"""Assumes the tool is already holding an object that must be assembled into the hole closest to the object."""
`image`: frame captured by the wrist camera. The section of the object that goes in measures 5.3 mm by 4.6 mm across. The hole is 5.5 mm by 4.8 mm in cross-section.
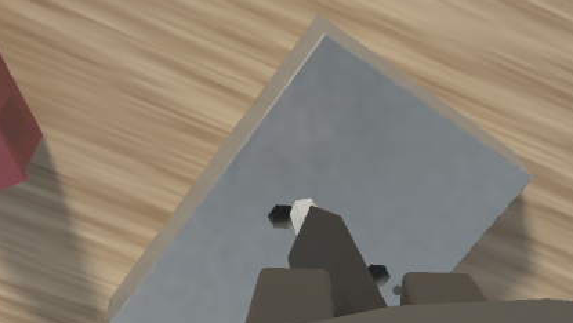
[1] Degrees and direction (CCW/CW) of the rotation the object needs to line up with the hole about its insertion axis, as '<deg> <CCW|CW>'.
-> 13 CW
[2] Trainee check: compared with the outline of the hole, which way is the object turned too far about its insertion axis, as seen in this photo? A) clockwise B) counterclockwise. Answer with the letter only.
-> B
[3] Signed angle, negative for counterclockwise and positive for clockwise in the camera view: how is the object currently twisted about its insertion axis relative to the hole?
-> -13°
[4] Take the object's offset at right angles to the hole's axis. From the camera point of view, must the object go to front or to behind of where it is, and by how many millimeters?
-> To behind, 4.6 mm
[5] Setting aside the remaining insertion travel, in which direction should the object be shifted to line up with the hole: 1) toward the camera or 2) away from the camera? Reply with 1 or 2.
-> 2
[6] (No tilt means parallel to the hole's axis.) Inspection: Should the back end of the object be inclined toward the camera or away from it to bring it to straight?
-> The back end should be inclined 4° away from the camera.
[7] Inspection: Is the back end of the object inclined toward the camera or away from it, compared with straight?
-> The back end is inclined 4° toward the camera.
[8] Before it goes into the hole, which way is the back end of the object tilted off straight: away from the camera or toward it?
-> The back end is tilted 4° toward the camera.
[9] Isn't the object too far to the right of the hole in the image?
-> Yes
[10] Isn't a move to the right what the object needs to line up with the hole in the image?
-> No
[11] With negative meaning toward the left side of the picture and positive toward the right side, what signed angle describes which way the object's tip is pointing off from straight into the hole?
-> -3°
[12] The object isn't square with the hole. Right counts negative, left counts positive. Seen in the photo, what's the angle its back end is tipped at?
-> -3°
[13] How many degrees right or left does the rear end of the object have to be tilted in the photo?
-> 3° left.
